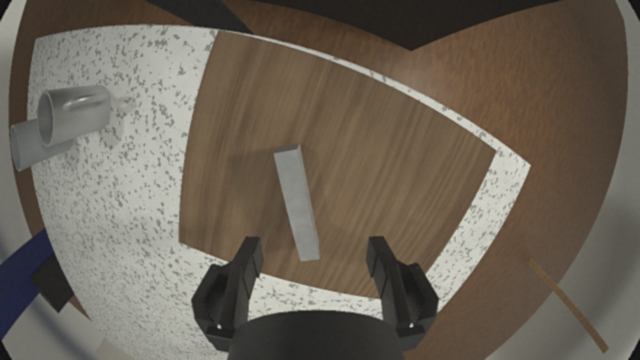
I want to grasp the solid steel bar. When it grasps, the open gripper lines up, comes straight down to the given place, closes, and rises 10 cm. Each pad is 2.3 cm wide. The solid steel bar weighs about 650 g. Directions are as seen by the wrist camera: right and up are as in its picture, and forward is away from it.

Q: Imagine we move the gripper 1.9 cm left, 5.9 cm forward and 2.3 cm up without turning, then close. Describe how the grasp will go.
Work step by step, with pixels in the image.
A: Open fingertips: (258, 208) and (336, 209)
Their height above the table: 2.5 cm
Way in: clear.
The fingers overlap it by 0.7 cm from their tips.
Width at the pads: 2.4 cm
Once gripped, the pads press on it about 5° from head-on.
Weight: about 650 g
Center of mass: (299, 205), 0.0 cm horizontally from the middle of where it's gripped
The pads can hold that.
Answer: It's held firmly, and lifts cleanly.
